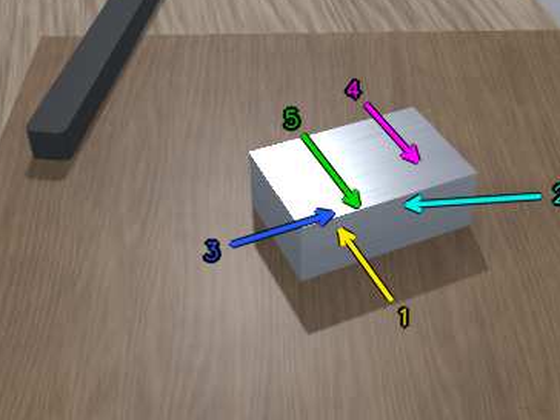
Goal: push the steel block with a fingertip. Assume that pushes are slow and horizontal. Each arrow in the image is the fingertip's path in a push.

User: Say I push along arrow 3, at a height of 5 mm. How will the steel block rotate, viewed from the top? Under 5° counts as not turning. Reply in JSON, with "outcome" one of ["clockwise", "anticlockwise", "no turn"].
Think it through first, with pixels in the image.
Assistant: The push goes from (232, 244) to (331, 213).
In the image, it goes mostly right.
The center of mass is at (360, 188). Projected to the push's height, it's at (359, 205).
The push's line passes through the center of mass.
Pushing right, through the center of mass, slides it with almost no turn.
Answer: {"outcome": "no turn"}
